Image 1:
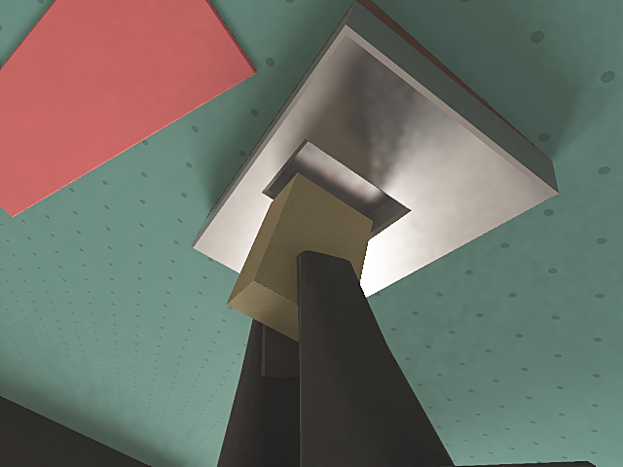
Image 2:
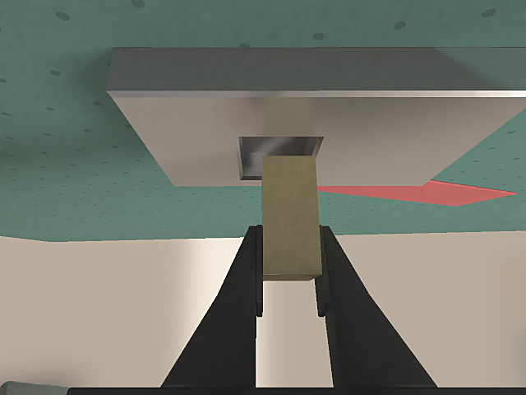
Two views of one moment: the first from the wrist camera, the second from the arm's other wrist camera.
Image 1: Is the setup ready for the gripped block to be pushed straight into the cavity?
Yes. It's lined up and straight, so guide it straight in.
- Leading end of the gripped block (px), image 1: [320, 211]
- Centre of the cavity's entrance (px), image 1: [333, 201]
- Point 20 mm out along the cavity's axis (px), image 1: [318, 252]
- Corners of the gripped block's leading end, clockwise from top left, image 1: [297, 172], [372, 221], [340, 245], [271, 202]
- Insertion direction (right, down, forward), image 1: [0.25, -0.74, 0.62]
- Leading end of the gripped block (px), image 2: [285, 171]
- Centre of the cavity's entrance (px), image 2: [276, 161]
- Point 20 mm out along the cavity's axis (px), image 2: [277, 216]
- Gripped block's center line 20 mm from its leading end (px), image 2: [287, 226]
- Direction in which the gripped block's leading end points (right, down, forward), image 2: [0.00, -0.95, 0.30]
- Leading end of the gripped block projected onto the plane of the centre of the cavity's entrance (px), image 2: [285, 163]
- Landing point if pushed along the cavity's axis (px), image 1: [323, 204]

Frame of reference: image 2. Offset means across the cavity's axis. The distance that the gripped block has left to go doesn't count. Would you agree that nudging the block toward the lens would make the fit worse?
No

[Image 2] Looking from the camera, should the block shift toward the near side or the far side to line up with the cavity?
Near side
